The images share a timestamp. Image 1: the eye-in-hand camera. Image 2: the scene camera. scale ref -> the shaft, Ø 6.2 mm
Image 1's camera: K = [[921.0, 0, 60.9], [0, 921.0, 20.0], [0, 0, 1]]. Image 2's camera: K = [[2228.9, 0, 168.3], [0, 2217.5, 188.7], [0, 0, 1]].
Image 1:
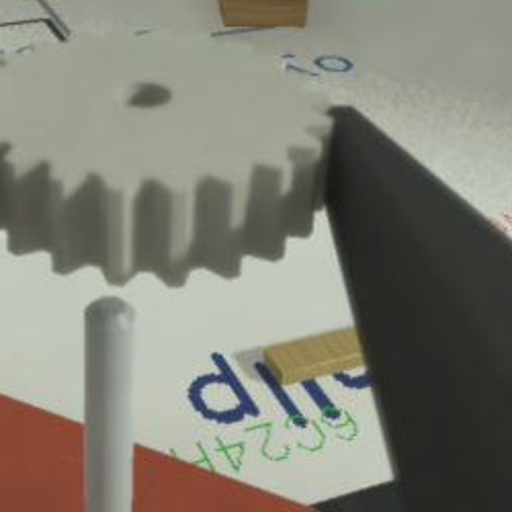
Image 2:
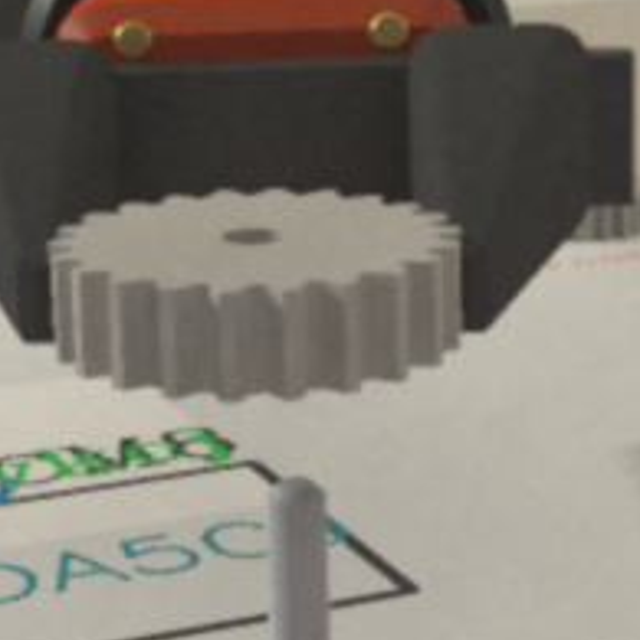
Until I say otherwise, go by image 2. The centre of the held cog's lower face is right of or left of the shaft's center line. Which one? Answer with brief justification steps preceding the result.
Bottom at (257, 338), shaft at (295, 483)
Gap along the axis ≈ 16.2 mm
Pushed straight on, it lands at (262, 492)
Its miss has a component of 33.5 px left
Scale that way ≈ 9.96 px/mm
Offset = 33.5 / 9.96 = 3.4 mm
So: left
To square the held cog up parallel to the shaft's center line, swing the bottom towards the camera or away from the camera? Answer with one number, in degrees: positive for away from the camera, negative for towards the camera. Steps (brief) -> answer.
If it were straight, the held cog would be seen about 74° from end-on
It's seen about 73° from end-on
Its back end leans 74 - 73 = 1° towards the camera, so its bottom points away from the camera
So: -1
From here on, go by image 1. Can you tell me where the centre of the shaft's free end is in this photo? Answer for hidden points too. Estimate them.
(110, 305)
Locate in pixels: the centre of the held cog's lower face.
(141, 177)
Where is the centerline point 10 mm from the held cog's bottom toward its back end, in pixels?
(143, 97)
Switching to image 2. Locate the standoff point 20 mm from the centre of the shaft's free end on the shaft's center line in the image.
(289, 293)
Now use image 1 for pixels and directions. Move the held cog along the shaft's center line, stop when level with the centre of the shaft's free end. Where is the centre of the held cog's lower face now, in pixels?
(138, 293)
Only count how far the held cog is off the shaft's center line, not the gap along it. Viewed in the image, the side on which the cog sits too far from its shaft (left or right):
Right
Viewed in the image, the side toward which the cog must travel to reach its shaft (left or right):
Left
